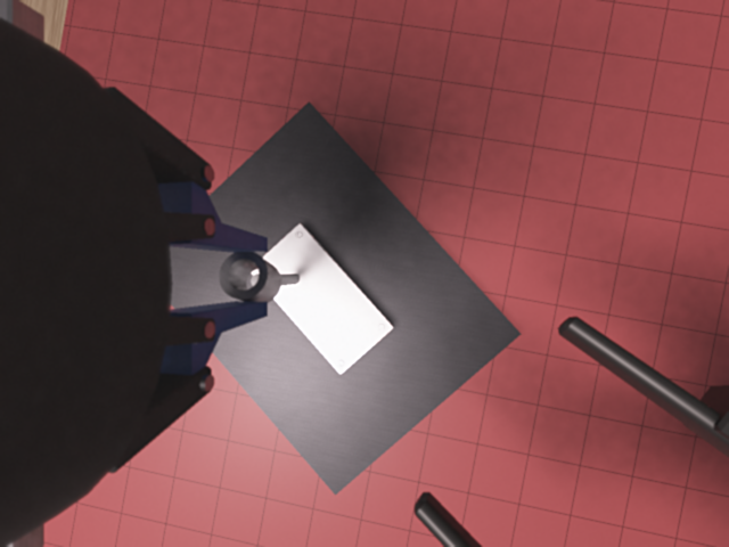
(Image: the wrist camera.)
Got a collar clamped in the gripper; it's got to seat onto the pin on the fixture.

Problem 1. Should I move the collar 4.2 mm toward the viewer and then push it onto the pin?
No. That move goes the wrong way. Swing the collar's tail end 10.9° toward the bottom of the picture, pivoting on its leading end. Shift the collar 4.2 mm away from the viewer. Then slide it straight on.
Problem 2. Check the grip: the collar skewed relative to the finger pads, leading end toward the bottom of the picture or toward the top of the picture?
down
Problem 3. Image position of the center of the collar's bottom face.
(260, 282)
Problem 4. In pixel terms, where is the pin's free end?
(258, 281)
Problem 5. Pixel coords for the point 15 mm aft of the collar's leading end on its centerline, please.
(247, 276)
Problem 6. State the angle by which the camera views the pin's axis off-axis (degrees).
19.3°
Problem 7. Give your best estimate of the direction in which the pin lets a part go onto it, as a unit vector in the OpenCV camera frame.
[0.07, 0.00, 1.00]
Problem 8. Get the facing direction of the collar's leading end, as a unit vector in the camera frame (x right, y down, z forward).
[0.07, 0.19, 0.98]
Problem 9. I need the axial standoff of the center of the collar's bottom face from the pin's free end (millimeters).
10.4 mm
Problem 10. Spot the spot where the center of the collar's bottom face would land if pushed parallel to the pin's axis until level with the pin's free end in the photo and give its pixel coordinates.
(268, 282)
